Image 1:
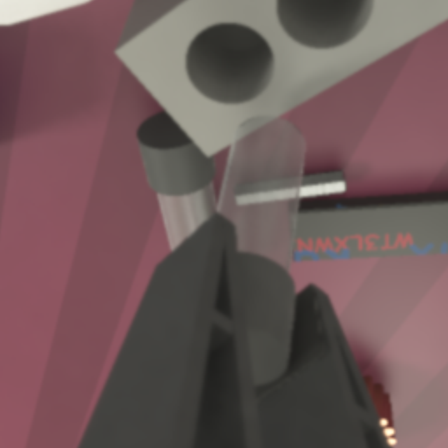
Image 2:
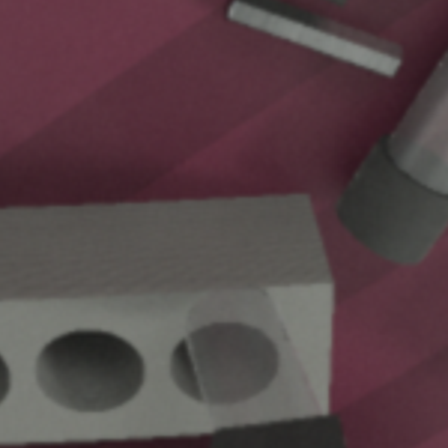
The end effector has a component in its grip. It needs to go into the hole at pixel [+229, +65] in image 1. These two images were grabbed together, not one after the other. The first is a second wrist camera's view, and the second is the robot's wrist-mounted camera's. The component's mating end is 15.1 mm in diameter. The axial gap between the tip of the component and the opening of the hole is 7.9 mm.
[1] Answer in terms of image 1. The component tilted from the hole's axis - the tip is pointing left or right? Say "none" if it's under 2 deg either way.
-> right
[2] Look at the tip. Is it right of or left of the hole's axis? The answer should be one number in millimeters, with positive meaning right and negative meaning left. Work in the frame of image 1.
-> 9.7
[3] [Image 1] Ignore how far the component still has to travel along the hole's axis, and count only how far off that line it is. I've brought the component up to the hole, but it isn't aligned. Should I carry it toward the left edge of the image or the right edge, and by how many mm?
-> The left edge, 9.7 mm
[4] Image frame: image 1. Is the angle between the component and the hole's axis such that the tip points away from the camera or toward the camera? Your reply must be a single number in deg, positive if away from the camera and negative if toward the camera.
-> -5
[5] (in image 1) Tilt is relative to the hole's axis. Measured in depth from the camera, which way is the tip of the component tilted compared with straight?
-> Toward the camera
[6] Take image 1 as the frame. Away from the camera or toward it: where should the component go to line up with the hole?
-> Toward it
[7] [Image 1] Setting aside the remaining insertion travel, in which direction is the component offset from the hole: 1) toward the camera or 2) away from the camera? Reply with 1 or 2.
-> 2
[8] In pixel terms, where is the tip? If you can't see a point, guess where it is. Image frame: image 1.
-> [269, 142]
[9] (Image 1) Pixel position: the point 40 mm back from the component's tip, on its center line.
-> [243, 289]
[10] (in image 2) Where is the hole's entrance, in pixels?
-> [224, 364]
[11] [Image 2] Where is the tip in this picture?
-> [231, 320]
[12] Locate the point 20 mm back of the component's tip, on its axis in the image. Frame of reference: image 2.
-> [261, 405]
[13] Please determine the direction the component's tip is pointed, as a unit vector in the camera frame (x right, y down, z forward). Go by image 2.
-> [-0.28, -0.38, 0.88]
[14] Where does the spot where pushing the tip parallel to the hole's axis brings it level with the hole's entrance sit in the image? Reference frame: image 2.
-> [226, 290]
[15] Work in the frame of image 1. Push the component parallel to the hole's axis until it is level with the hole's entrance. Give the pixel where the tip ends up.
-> [270, 121]
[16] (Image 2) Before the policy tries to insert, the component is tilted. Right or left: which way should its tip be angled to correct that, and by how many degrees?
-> Right, 6 degrees
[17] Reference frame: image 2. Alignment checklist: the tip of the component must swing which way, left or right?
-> right
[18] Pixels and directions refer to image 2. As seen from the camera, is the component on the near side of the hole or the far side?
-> near
